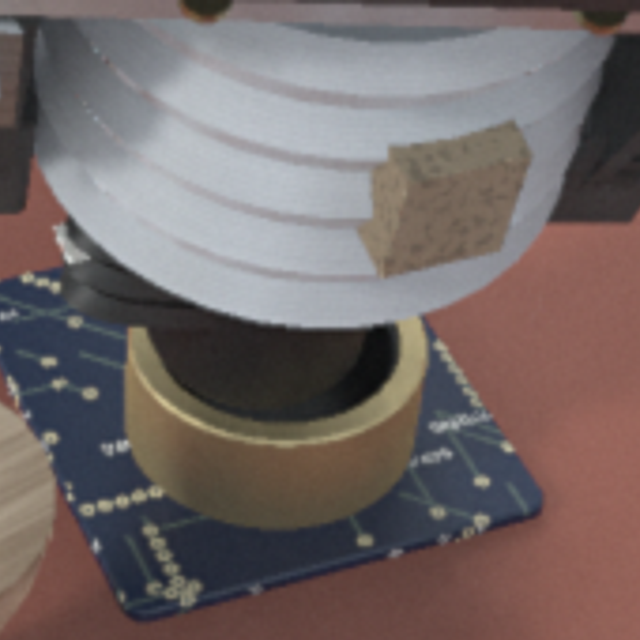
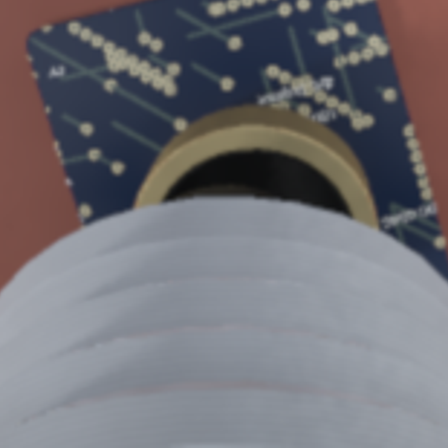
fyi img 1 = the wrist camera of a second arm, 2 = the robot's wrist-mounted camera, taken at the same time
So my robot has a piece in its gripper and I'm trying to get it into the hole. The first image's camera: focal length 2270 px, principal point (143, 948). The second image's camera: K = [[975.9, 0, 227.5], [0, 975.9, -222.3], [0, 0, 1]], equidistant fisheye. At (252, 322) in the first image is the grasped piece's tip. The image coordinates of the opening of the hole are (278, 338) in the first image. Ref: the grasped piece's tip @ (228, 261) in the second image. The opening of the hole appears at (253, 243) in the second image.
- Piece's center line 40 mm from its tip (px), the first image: (306, 63)
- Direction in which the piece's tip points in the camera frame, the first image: [-0.10, 0.42, 0.90]
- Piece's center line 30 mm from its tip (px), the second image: (228, 392)
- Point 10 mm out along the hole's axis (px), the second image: (251, 269)
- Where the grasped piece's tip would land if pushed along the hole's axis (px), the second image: (229, 252)
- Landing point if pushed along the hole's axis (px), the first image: (250, 347)
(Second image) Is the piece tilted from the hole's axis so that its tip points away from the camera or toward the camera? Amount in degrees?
Toward, 10°
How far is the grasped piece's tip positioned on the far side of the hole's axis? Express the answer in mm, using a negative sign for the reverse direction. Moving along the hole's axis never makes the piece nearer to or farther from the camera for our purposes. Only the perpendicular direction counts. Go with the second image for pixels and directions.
1.9
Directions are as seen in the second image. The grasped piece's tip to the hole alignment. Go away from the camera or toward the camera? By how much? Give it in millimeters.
Toward, 1.9 mm
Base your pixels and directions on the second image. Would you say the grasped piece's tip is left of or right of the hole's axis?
Left
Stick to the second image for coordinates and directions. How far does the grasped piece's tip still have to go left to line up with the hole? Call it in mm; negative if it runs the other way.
-3.3
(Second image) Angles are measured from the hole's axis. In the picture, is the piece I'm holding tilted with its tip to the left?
Yes
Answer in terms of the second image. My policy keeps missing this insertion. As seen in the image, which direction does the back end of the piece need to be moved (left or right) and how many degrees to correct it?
Left, 5 degrees
